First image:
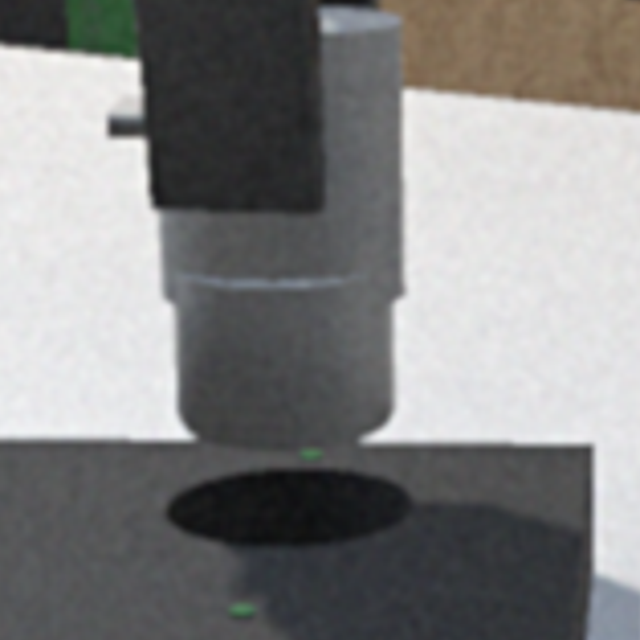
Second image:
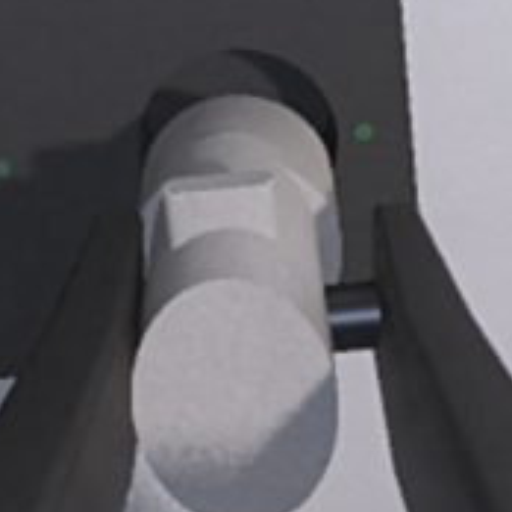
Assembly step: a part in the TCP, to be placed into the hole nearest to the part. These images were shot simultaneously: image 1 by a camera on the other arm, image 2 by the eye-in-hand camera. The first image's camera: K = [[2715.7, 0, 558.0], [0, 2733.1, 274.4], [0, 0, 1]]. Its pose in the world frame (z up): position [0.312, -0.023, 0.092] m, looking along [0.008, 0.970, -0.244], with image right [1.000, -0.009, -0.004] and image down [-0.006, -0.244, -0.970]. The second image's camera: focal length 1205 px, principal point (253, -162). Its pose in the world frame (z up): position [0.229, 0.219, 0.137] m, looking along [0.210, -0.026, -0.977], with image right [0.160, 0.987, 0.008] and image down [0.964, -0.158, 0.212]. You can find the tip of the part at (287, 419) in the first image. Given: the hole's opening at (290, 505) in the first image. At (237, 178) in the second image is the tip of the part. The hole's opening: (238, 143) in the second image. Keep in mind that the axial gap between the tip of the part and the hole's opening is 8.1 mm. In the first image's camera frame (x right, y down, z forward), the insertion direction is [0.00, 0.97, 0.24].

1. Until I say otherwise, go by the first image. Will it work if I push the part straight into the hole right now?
Yes. It's lined up and straight, so guide it straight in.
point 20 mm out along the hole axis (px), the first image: (283, 288)
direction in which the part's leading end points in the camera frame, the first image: [0.00, 0.97, 0.24]
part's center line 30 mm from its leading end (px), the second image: (236, 361)
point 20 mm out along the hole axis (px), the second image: (237, 239)
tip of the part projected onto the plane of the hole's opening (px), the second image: (238, 143)
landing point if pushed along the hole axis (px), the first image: (290, 505)
